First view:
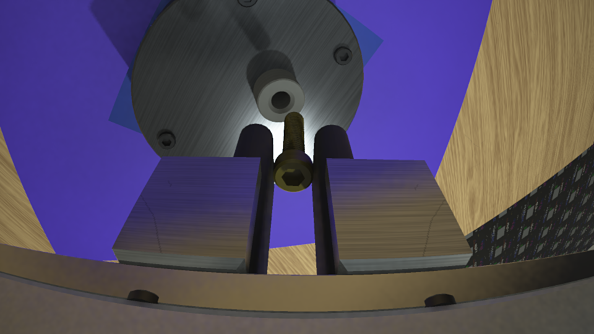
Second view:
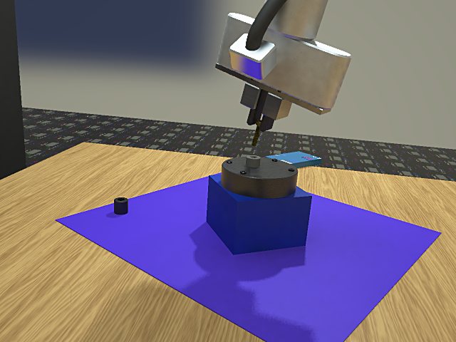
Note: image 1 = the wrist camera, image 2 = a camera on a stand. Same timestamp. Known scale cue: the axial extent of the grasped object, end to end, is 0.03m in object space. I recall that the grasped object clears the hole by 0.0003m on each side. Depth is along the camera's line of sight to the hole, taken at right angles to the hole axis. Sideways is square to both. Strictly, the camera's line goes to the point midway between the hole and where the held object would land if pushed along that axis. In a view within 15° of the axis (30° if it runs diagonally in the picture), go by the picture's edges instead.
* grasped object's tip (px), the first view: [294, 120]
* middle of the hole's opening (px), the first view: [281, 101]
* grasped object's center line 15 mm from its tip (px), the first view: [293, 144]
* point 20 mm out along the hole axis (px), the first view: [296, 131]
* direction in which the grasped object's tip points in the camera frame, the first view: [0.00, -0.55, 0.83]
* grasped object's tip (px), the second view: [253, 145]
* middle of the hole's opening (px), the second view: [253, 156]
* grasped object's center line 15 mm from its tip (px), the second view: [257, 133]
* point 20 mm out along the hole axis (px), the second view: [255, 139]
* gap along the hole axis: 13 mm
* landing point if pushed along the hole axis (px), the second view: [252, 156]
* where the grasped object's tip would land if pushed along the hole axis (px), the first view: [284, 101]
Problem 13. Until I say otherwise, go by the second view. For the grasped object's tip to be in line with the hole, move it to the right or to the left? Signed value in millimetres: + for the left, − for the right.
-1
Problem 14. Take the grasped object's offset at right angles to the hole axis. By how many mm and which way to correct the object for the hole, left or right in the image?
1 mm right
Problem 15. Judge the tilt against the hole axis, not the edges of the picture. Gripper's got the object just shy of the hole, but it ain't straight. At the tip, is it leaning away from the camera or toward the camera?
Away
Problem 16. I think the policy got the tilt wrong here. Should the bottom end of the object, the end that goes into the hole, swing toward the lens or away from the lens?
toward
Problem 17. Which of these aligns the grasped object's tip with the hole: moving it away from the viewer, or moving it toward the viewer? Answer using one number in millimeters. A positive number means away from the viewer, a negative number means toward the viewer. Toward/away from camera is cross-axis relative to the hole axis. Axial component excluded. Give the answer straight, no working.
0
